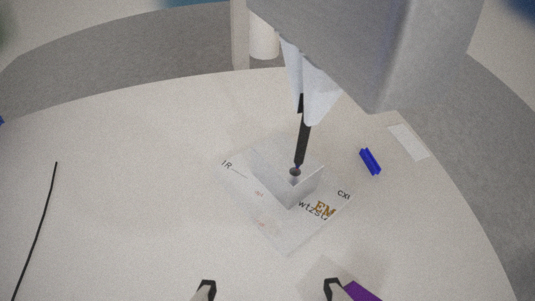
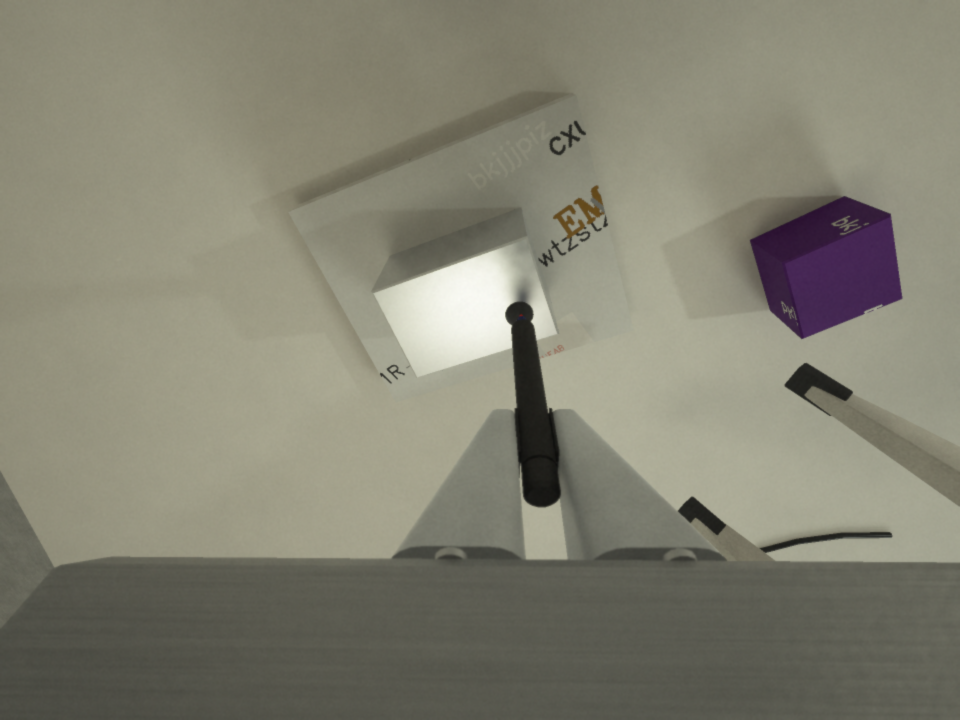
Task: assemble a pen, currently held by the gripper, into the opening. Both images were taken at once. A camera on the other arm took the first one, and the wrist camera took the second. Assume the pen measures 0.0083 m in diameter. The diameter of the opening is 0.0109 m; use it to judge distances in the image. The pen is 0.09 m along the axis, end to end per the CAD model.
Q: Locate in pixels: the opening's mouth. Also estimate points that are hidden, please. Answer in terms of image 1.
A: (295, 171)
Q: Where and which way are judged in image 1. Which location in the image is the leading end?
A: (296, 169)
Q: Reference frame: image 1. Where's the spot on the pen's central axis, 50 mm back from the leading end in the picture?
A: (305, 127)
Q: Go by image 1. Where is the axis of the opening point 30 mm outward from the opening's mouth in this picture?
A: (299, 148)
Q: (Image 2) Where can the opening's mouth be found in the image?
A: (519, 314)
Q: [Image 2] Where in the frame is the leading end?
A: (521, 315)
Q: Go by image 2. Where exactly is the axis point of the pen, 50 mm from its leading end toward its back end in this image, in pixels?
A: (530, 392)
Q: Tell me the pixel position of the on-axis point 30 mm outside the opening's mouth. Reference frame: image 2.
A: (523, 355)
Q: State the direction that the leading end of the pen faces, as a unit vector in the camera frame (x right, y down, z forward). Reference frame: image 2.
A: [0.02, -0.52, 0.86]
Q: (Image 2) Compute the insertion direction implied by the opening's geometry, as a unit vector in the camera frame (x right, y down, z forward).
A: [0.02, -0.52, 0.86]
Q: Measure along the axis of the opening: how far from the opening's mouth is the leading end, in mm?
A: 3 mm
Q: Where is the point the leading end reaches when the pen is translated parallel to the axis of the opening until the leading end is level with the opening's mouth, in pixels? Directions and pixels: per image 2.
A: (520, 312)
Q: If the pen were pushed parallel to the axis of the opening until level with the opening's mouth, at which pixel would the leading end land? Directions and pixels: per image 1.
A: (296, 171)
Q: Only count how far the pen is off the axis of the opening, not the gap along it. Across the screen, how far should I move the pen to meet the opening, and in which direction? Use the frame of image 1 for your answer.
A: 1 mm to the left
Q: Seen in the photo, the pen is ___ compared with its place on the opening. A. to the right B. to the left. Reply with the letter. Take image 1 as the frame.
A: A
